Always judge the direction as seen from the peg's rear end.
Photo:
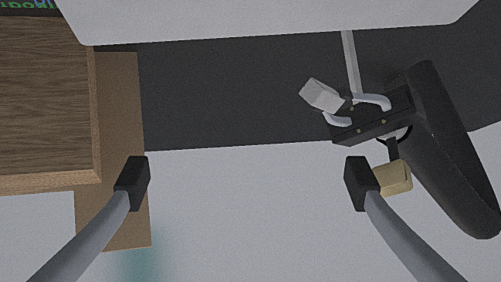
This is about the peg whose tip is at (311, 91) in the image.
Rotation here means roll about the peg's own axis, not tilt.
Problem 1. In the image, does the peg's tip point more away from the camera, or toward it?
Toward

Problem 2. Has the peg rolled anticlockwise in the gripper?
No
